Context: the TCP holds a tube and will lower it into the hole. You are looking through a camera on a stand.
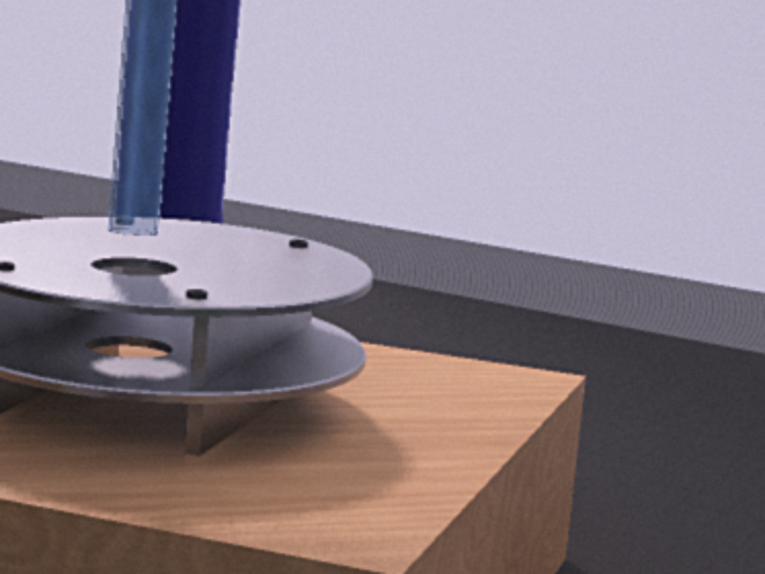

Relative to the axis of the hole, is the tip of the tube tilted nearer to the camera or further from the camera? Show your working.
If it were straight, the tube would be seen about 79° from end-on
It's seen about 83° from end-on
Its rear end leans 83 - 79 = 4° further from the camera, so its tip points nearer to the camera
=> nearer
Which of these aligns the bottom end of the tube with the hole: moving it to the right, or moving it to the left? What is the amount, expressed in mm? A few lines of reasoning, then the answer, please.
Tip at (132,232), hole at (134,266)
Gap along the axis ≈ 7.4 mm
Pushed straight in, it lands at (130,268)
Its miss has a component of 3.3 px to the left
Scale that way ≈ 5.05 px/mm
Offset = 3.3 / 5.05 = 0.7 mm
=> 0.7 mm right
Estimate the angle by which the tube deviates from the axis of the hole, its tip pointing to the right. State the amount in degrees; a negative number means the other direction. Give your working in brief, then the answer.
Tip at (132,232)
30 mm back along its center line: (144,79)
If it were straight, that would be at (141,80)
The difference has a component of 3.2 px to the right
At about 5.16 px/mm, that's 3.2 / 5.16 = 0.6 mm
Its rear end leans asin(0.6 / 30) = 1° that way, so its tip points to the left
=> -1
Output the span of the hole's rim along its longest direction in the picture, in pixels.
88
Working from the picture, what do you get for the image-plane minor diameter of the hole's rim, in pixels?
18
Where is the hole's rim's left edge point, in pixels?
(90,263)
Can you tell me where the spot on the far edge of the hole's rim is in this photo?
(134,257)
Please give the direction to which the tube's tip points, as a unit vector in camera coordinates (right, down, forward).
[-0.07, 0.98, 0.16]
